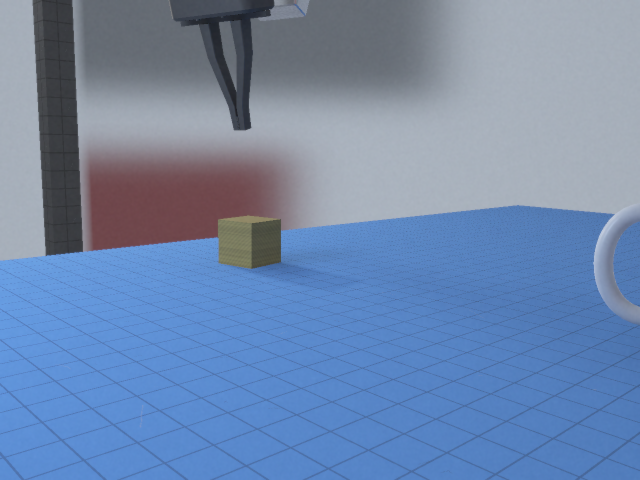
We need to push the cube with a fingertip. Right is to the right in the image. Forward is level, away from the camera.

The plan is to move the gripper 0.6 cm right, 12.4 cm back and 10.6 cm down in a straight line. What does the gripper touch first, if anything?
The cube
